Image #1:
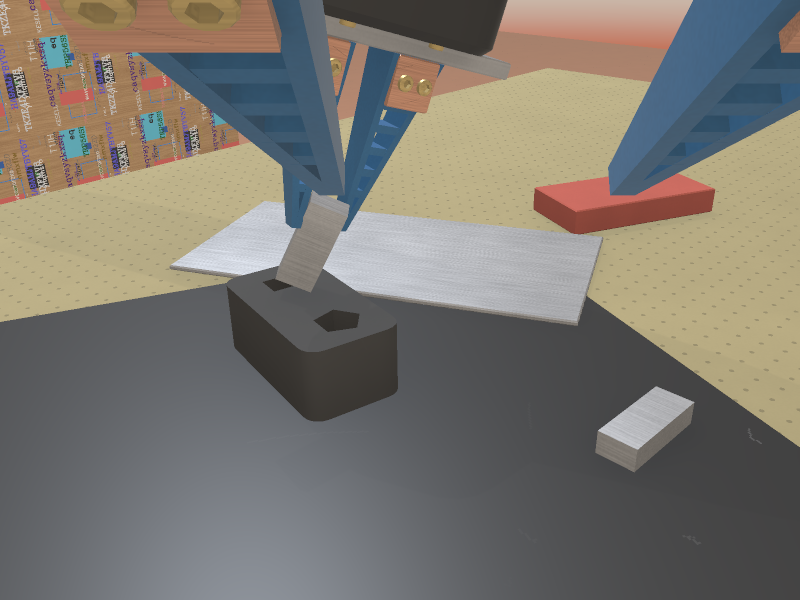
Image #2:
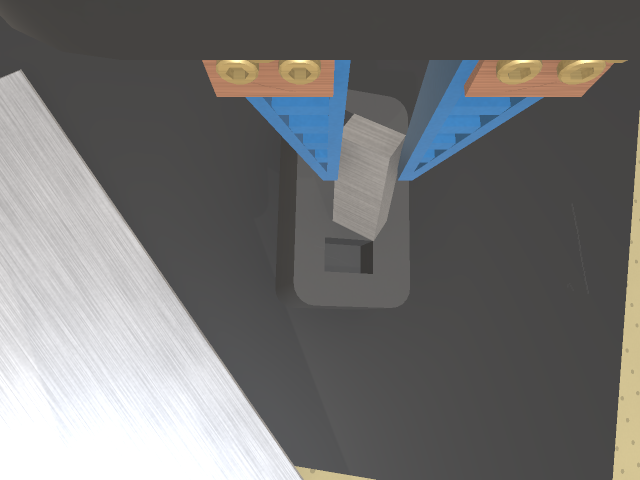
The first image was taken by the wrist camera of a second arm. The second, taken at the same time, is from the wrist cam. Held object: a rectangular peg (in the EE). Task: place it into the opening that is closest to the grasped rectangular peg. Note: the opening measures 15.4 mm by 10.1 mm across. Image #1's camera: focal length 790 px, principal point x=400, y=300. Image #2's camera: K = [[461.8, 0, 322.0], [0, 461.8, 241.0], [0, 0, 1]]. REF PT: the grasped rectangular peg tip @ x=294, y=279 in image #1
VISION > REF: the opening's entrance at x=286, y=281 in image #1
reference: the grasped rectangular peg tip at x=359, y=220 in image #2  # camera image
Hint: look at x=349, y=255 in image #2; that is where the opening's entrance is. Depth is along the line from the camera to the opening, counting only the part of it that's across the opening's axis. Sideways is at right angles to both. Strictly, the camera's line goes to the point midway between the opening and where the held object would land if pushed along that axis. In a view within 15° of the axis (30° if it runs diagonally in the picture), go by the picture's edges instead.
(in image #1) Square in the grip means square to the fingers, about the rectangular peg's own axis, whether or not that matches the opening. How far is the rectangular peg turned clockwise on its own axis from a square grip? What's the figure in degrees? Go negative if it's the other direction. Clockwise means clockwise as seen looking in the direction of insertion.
31
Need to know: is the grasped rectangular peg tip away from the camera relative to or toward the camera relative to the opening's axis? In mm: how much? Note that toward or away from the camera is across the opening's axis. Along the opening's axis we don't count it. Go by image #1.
9.4 mm toward
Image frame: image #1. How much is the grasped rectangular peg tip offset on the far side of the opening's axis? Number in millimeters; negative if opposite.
-9.4
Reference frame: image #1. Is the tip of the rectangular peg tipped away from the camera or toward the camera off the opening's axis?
Away
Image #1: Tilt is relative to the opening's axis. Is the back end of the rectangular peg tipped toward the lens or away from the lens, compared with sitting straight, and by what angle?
Toward the lens, 14°
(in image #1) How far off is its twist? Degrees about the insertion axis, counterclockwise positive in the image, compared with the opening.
-33
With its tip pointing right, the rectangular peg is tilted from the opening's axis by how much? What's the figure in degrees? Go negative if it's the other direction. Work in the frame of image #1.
-24
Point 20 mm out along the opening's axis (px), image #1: x=282, y=231
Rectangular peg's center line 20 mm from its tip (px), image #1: x=314, y=236
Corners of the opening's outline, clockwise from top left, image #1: x=262, y=281, x=298, y=271, x=311, y=281, x=274, y=291
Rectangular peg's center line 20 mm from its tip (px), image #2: x=365, y=176
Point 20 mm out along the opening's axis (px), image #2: x=376, y=245
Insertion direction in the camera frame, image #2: [-0.29, 0.16, 0.94]
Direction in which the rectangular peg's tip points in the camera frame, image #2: [-0.01, 0.53, 0.85]
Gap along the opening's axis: 4.9 mm
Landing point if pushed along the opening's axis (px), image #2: x=353, y=224
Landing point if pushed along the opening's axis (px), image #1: x=295, y=291
